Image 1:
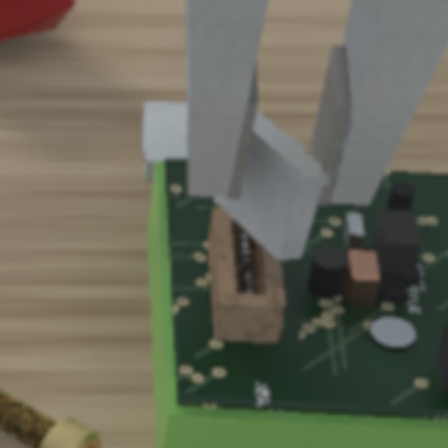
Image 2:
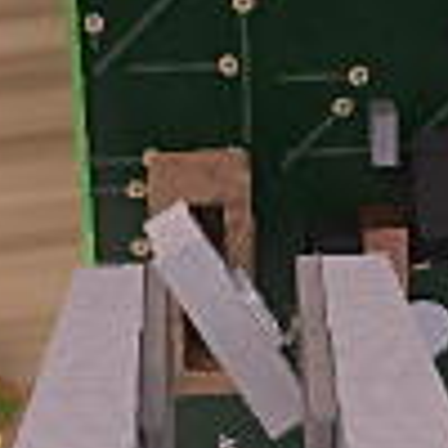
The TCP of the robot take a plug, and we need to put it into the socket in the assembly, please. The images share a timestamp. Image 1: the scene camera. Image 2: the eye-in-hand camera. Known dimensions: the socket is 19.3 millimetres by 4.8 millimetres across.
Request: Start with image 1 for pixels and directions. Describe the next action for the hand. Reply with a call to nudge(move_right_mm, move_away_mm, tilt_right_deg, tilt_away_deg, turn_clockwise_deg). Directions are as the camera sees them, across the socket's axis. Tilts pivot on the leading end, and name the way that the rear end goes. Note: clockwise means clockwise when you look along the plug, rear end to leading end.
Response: nudge(-0.6, -2.3, -6, -10, 29)
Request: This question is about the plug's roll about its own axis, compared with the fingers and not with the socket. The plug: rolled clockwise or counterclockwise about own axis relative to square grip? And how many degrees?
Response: 29.6 deg counterclockwise
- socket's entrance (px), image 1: [248, 256]
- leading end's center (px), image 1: [256, 229]
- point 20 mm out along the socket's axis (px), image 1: [264, 156]
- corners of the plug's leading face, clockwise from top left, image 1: [213, 201], [235, 199], [300, 259], [277, 261]
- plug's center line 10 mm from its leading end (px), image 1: [271, 176]
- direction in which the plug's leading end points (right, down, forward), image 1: [-0.20, 0.83, 0.52]
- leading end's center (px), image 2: [213, 286]
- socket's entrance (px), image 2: [204, 289]
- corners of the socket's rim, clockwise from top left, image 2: [176, 205], [224, 203], [230, 370], [185, 372]
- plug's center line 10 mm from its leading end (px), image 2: [227, 318]
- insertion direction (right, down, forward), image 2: [-0.09, -0.35, 0.93]
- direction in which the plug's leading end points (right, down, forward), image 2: [-0.23, -0.19, 0.96]
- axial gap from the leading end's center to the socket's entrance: 3.8 mm
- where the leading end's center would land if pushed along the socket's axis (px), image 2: [212, 269]
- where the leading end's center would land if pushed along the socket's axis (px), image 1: [253, 248]
